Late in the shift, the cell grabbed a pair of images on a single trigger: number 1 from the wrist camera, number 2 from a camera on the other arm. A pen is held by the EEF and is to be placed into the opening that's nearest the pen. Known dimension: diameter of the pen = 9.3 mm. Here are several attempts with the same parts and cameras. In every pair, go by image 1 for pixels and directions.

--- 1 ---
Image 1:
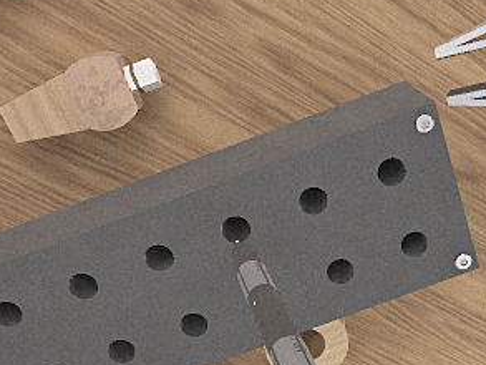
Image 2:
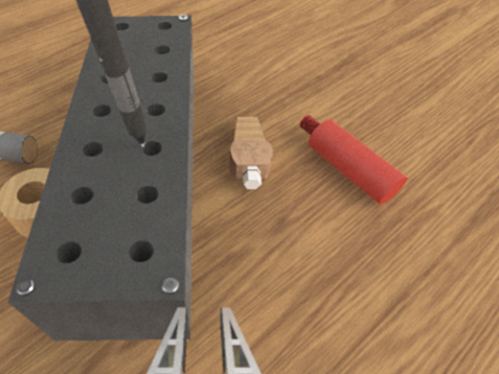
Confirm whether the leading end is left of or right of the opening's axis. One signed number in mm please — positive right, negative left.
0.7
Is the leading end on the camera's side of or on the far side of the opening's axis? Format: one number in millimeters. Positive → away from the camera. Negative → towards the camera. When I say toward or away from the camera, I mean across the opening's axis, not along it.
4.5
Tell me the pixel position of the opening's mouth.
[236, 229]

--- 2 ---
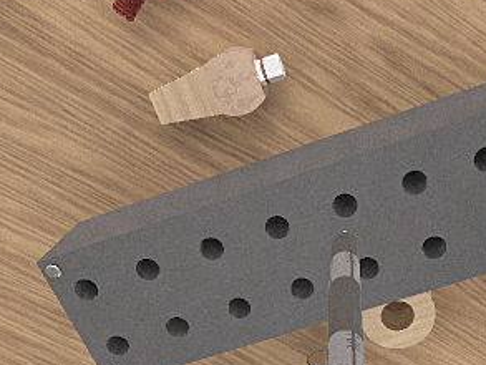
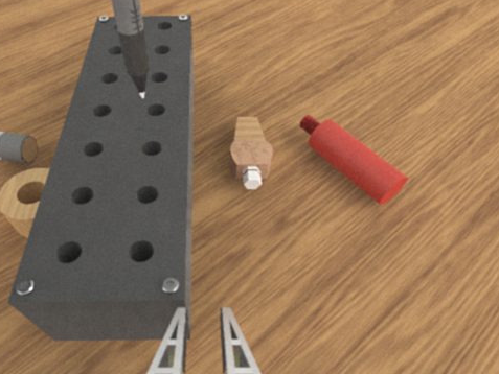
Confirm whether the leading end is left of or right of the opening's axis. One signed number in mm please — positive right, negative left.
0.0
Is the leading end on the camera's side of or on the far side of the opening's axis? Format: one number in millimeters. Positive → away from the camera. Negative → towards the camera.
0.0
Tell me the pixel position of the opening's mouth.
[345, 205]

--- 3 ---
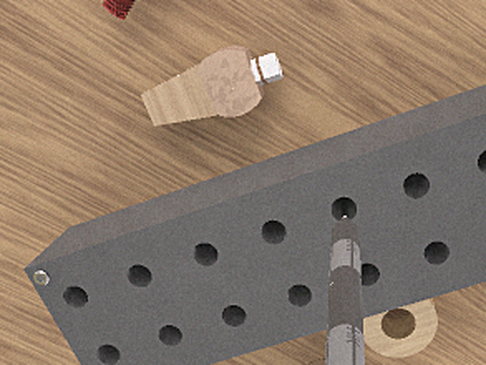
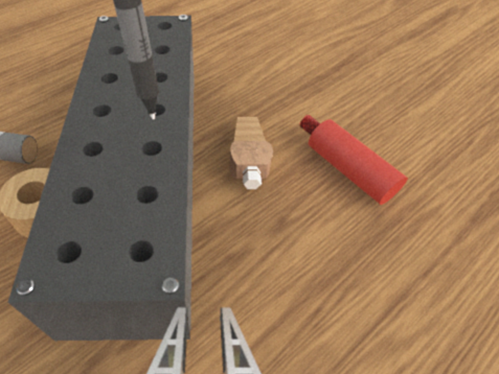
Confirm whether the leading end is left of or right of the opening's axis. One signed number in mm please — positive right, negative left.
0.5
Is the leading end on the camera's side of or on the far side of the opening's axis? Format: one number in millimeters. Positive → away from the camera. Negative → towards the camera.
-3.7
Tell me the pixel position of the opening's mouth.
[343, 209]
